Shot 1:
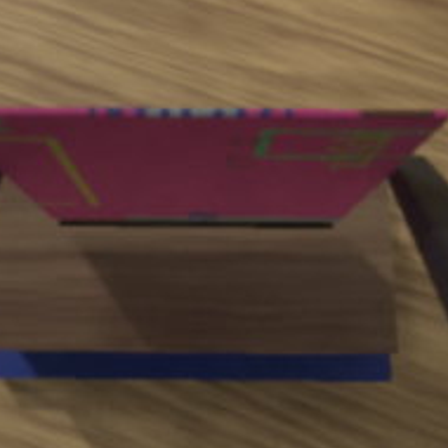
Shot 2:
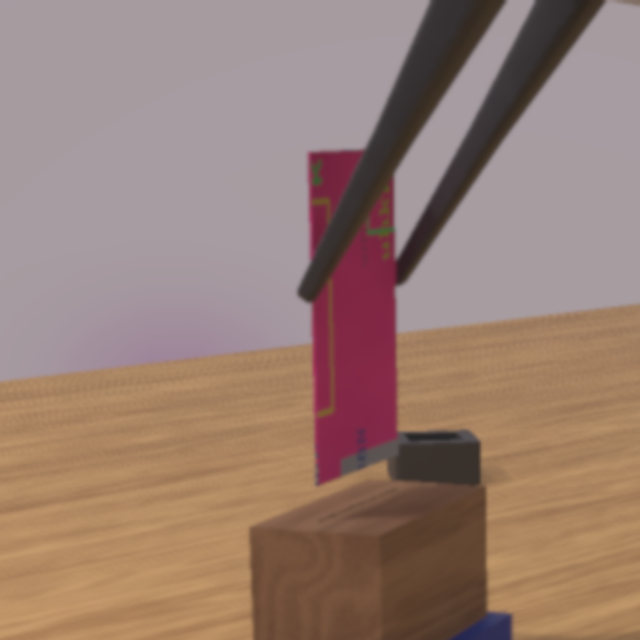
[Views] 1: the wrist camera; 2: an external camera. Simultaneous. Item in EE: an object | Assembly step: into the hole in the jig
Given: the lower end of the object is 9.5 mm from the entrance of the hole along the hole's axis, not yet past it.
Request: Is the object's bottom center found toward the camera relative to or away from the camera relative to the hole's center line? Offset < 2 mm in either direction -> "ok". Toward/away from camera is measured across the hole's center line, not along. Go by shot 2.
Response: ok

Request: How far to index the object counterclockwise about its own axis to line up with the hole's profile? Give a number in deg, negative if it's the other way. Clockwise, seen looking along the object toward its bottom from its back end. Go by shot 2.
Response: 0
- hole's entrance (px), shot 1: (195, 224)
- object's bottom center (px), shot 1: (195, 217)
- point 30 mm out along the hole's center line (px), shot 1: (196, 201)
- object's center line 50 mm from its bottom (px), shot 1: (195, 171)
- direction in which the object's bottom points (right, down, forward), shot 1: [0.01, 0.36, 0.93]
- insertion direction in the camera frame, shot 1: [0.00, 0.37, 0.93]
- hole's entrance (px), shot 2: (359, 504)
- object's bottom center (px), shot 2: (358, 470)
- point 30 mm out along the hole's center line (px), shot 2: (357, 396)
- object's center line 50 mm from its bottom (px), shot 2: (355, 287)
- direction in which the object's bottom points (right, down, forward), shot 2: [0.01, 0.96, 0.27]
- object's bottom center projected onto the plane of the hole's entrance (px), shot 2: (359, 504)
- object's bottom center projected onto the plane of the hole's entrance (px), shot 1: (195, 224)
